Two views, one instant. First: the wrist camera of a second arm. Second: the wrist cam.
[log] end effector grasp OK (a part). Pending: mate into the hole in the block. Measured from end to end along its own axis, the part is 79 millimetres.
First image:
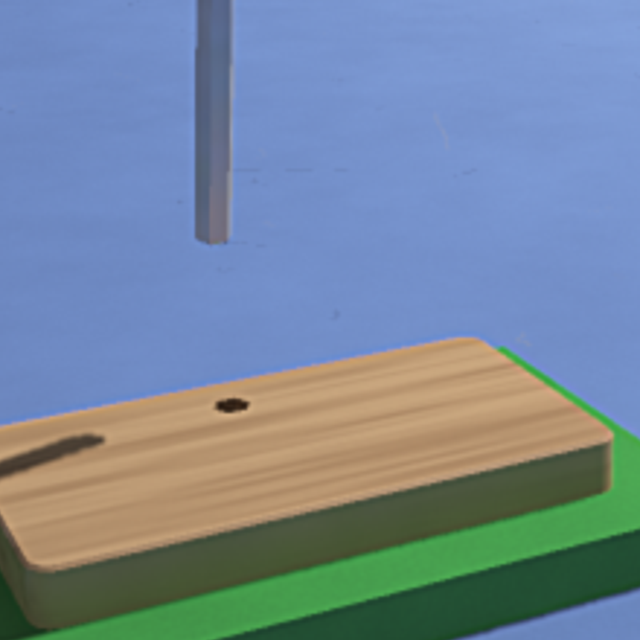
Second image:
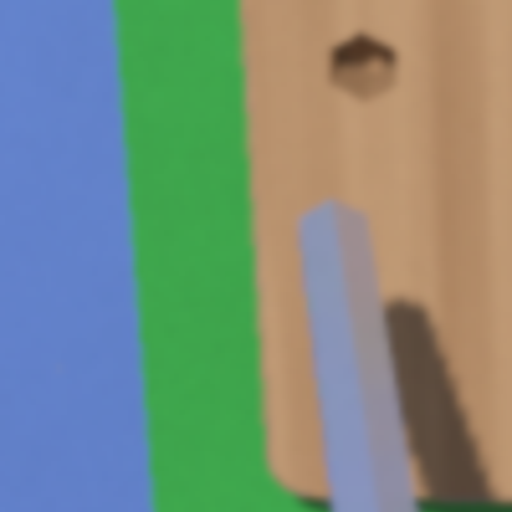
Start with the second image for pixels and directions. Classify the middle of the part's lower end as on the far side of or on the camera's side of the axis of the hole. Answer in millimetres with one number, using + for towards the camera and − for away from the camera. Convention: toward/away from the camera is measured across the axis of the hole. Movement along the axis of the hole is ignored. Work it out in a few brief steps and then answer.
The second image: tip at (333, 232), hole at (363, 67)
The first image: tip at (213, 237), hole at (231, 405)
Let g be the gap along the axis, d the offset away from the second image's camera, and s the offset to the right in the second image
s ≈ 1.1 mm
In the second image it looks 11.0 mm out along the axis: 0.39 g + 0.92 d - 0.01 s = 11.0
In the first image it looks 22.6 mm out along the axis: 0.92 g - 0.01 d - 0.39 s = 22.6
Solving: g = 25.0 mm, d = 1.4 mm
Final answer: -1.4
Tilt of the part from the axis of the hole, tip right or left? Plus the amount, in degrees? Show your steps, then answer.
Tip at (333, 232)
30 mm back along its center line: (364, 447)
If it were straight, that would be at (271, 450)
The difference has a component of 88.1 px right
At about 17.25 px/mm, that's 88.1 / 17.25 = 5.1 mm
Its tail end leans asin(5.1 / 30) = 10° that way, so its tip points left
Final answer: 10° left
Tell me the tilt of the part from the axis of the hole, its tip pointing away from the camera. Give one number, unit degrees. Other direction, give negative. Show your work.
Tip at (333, 232)
30 mm back along its center line: (364, 447)
If it were straight, that would be at (271, 450)
The difference has a component of 24.1 px towards the camera
At about 14.91 px/mm, that's 24.1 / 14.91 = 1.6 mm
Its tail end leans asin(1.6 / 30) = 3° that way, so its tip points away from the camera
Final answer: 3
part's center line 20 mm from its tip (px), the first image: (214, 100)
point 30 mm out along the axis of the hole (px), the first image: (219, 199)
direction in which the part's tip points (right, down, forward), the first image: [-0.08, 0.89, 0.45]
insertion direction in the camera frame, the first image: [0.00, 0.95, 0.31]
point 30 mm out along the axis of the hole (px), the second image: (312, 243)
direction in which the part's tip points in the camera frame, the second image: [-0.14, -0.47, 0.87]
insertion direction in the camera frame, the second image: [0.04, -0.47, 0.88]
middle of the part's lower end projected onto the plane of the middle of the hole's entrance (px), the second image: (374, 86)
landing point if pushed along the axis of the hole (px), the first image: (223, 409)
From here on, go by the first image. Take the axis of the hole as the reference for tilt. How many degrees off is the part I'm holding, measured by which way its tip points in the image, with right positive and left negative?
-3°
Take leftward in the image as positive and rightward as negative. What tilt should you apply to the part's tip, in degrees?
-3°
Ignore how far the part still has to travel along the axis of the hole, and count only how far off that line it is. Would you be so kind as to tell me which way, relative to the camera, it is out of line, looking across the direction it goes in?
Toward the camera
